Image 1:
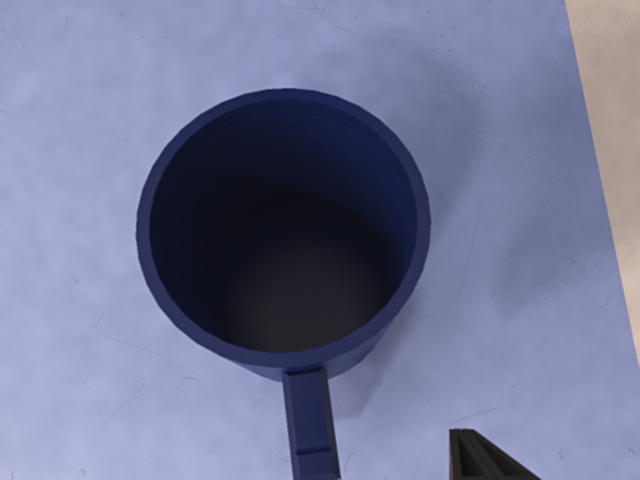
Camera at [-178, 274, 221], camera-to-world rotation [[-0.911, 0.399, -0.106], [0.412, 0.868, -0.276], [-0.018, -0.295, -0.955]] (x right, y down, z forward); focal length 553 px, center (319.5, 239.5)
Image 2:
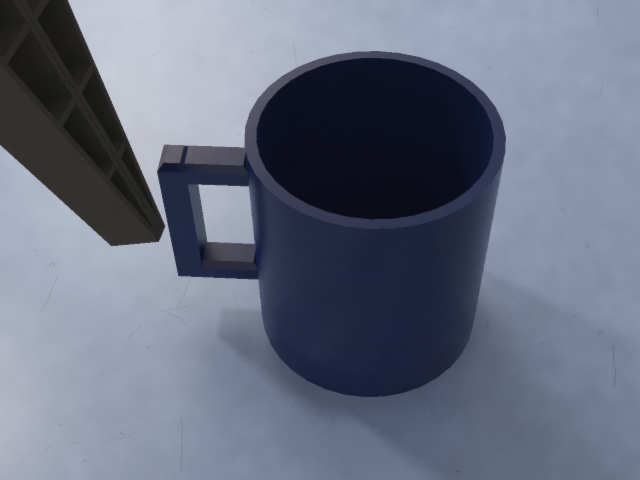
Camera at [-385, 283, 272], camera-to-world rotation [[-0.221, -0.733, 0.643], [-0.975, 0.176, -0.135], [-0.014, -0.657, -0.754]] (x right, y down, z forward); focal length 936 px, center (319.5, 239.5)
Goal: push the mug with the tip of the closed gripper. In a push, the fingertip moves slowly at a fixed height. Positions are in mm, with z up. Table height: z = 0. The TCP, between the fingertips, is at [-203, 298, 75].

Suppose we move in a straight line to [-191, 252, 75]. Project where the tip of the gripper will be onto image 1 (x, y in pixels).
[339, 311]

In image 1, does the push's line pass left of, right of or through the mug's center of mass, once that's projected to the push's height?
Through it

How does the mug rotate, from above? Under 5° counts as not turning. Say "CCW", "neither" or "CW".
neither
